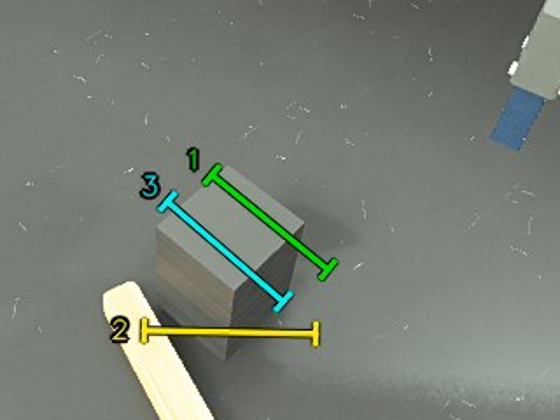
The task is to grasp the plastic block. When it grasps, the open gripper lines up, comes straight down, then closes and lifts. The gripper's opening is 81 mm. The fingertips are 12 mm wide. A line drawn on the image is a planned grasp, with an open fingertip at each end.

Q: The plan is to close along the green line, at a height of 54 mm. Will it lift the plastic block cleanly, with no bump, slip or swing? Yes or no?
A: Yes
